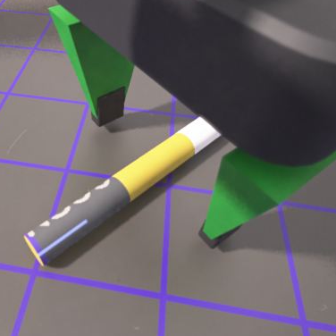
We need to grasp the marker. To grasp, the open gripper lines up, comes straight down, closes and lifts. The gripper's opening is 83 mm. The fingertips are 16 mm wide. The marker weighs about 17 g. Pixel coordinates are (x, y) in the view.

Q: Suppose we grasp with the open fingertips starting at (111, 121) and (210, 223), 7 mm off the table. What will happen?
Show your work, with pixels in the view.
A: Way in: clear.
The fingers overlap it by 9 mm from their tips.
Width at the pads: 17 mm
Once gripped, the pads press on it head-on.
Weight: about 17 g
Center of mass: (146, 170), 6 mm horizontally from the middle of where it's gripped
The pads can hold that.
Answer: It's held firmly, and lifts cleanly.
